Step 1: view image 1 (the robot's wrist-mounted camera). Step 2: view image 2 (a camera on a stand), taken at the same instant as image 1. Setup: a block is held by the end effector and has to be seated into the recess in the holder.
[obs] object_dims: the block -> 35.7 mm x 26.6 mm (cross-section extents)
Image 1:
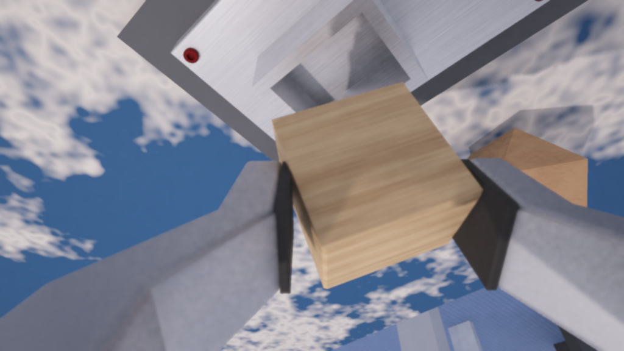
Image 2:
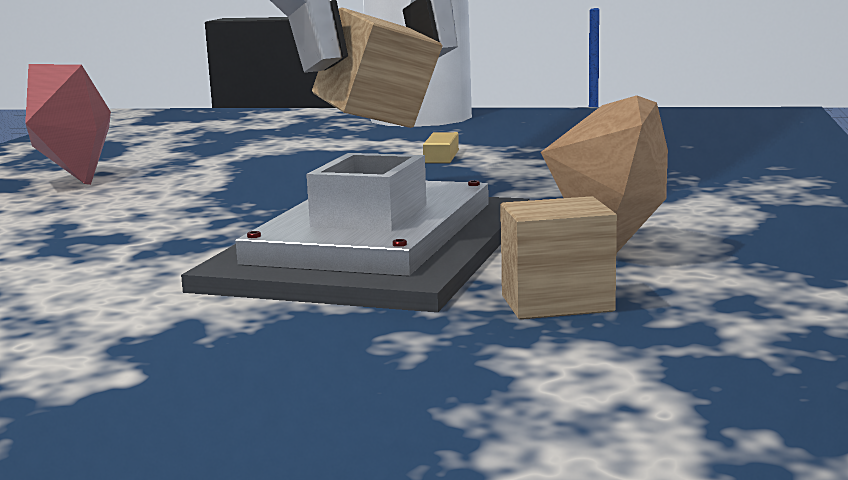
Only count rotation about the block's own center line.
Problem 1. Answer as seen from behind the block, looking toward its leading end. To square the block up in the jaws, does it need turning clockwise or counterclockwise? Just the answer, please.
clockwise
